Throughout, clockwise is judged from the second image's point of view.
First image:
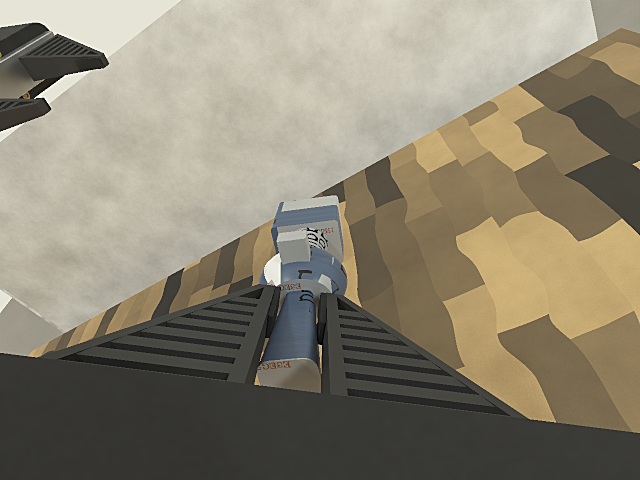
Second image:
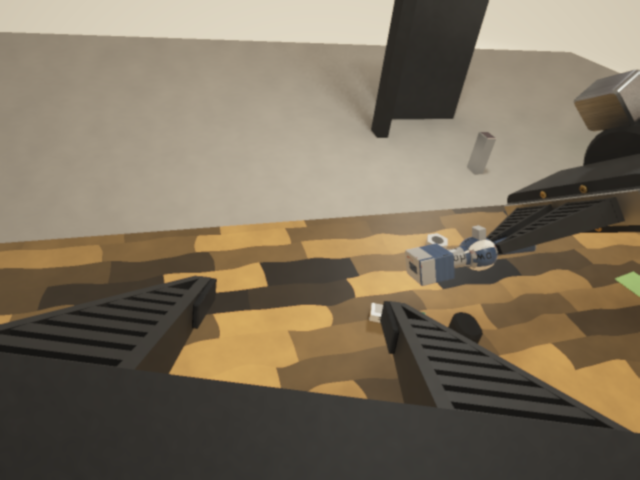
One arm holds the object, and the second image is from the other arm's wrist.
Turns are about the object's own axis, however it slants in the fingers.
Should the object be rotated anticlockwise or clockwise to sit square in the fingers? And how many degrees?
anticlockwise, 17°
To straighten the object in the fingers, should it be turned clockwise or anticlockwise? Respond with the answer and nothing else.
anticlockwise
